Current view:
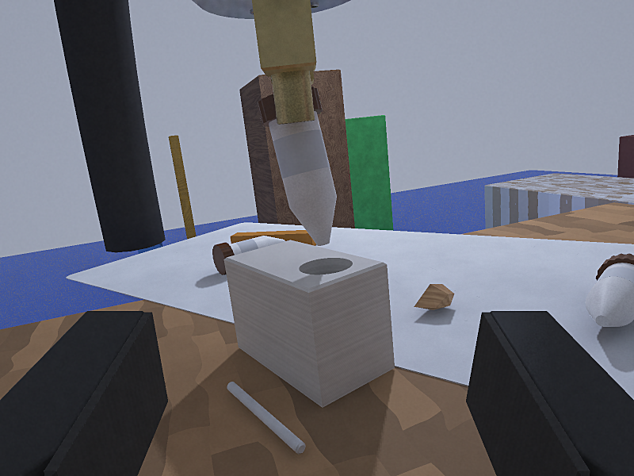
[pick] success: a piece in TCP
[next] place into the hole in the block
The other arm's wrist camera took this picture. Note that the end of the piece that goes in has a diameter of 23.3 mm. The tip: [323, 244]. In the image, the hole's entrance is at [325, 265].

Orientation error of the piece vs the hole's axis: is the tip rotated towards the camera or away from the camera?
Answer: Towards
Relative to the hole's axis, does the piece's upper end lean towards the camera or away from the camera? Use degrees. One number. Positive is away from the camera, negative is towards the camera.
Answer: 7
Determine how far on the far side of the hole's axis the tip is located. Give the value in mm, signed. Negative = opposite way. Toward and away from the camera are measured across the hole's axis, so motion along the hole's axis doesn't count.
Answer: 1
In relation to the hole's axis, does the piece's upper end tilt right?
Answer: No
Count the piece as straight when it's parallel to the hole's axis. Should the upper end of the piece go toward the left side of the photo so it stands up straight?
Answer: No
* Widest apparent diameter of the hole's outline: 54 px
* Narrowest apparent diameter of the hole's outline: 16 px
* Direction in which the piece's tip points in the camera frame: [0.24, 0.97, 0.10]
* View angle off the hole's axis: 73°
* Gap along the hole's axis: 10 mm
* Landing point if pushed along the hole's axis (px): [325, 264]
